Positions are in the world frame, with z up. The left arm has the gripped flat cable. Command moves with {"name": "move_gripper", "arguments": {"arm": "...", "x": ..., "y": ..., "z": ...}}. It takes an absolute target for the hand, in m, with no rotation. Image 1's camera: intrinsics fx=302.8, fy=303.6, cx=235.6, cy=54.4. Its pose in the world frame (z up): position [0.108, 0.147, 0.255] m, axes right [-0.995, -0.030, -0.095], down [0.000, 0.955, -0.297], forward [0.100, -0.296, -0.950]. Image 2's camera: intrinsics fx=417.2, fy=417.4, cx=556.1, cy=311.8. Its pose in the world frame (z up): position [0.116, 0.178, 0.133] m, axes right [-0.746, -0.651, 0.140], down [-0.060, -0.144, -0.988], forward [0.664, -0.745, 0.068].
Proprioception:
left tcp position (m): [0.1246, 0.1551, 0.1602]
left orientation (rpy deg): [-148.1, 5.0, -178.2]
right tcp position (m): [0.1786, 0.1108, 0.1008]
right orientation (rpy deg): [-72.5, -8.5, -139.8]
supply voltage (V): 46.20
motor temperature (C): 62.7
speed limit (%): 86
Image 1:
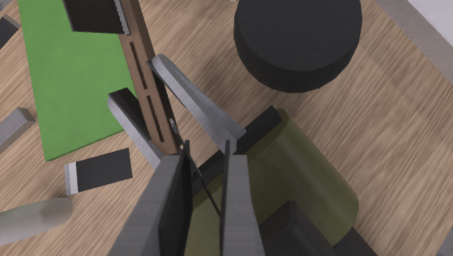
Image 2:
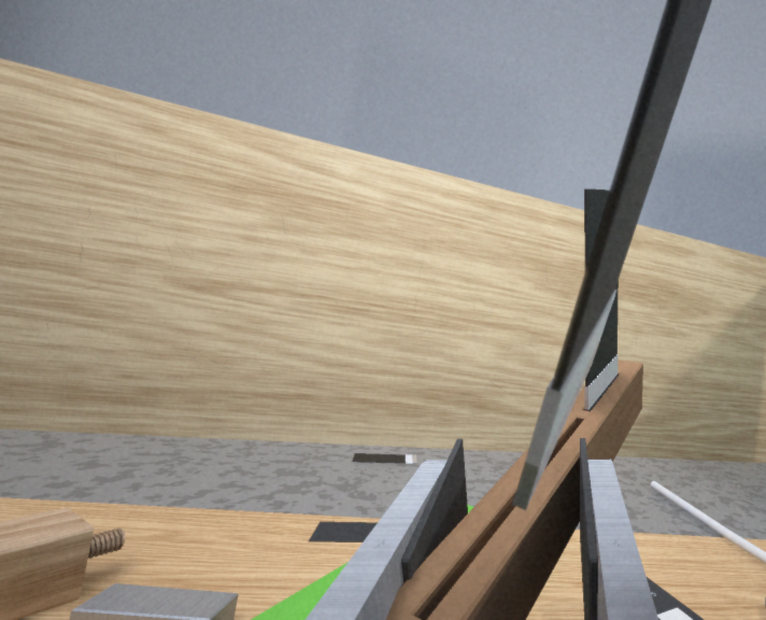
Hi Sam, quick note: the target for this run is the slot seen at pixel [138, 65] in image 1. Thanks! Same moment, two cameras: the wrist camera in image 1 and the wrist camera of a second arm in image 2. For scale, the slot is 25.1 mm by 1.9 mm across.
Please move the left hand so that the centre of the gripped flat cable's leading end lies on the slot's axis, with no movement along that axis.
{"name": "move_gripper", "arguments": {"arm": "left", "x": 0.1525, "y": 0.1273, "z": 0.1731}}
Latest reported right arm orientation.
[-72.5, -8.5, -139.8]
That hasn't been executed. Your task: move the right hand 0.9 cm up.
{"name": "move_gripper", "arguments": {"arm": "right", "x": 0.1786, "y": 0.1108, "z": 0.1098}}
